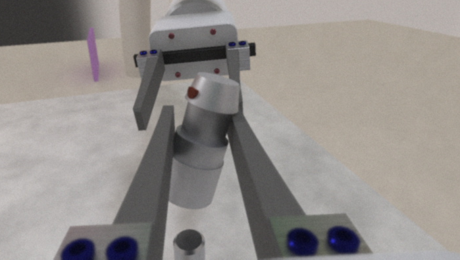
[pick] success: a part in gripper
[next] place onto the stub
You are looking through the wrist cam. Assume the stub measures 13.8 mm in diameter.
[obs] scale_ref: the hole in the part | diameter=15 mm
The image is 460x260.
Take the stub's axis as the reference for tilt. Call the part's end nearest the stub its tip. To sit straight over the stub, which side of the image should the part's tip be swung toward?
Right
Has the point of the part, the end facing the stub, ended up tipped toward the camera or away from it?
Toward the camera
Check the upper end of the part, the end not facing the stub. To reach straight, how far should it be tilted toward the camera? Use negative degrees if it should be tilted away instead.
8°
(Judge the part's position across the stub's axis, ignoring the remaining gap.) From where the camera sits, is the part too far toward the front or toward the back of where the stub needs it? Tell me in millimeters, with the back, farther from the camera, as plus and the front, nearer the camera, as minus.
+12.1 mm
